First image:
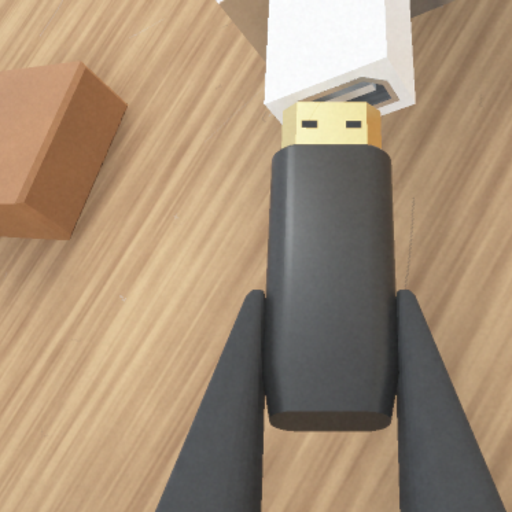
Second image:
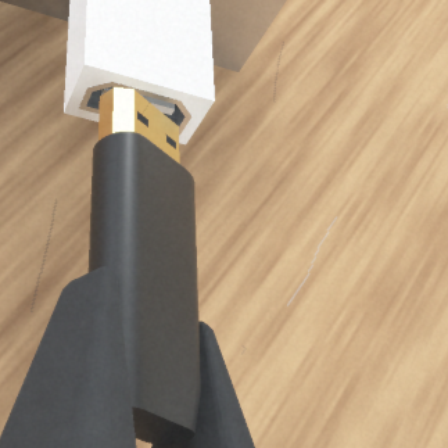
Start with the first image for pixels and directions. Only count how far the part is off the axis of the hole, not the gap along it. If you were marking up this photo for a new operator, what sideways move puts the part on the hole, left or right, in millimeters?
Right, 1 mm
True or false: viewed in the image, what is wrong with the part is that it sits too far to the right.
False
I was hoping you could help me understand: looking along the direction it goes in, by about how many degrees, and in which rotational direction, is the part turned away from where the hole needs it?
28° clockwise
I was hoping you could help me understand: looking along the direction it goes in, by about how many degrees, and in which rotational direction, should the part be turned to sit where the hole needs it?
28° counterclockwise
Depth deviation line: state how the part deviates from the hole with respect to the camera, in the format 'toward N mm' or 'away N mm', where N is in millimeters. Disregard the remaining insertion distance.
toward 2 mm
